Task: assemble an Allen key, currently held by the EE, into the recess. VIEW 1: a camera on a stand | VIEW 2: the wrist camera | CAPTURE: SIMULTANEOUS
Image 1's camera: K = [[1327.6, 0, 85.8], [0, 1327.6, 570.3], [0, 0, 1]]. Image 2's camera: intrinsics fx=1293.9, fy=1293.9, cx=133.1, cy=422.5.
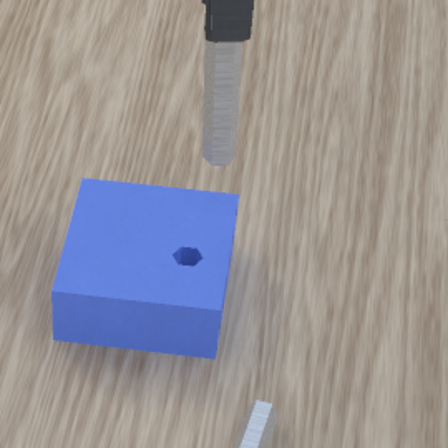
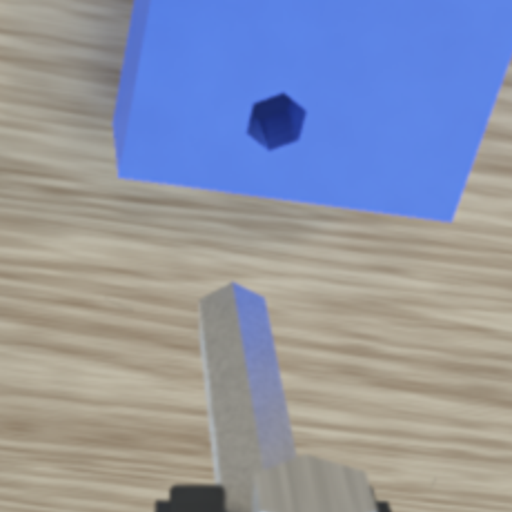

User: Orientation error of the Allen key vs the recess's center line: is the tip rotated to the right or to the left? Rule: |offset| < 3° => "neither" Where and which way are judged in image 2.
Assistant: neither
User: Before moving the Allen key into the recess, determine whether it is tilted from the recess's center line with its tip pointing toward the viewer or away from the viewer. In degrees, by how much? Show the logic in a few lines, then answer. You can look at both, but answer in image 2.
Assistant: If it were straight, the Allen key would be seen about 33° from end-on
It's seen about 30° from end-on
Its rear end leans 33 - 30 = 3° toward the viewer, so its tip points away from the viewer
=> 3° away
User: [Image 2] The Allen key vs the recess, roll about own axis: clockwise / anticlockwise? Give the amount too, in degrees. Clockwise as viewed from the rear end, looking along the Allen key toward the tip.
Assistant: 11° anticlockwise
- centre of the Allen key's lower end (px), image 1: (219, 157)
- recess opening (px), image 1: (187, 256)
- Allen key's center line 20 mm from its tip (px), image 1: (221, 94)
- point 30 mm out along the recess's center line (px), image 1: (193, 174)
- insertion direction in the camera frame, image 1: [0.00, 0.59, 0.81]
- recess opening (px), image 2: (276, 122)
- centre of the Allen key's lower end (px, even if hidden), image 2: (231, 312)
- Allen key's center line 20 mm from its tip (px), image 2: (244, 399)
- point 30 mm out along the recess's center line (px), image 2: (309, 216)
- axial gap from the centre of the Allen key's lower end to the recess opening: 44.7 mm
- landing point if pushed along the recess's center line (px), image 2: (197, 156)
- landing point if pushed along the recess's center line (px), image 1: (207, 282)
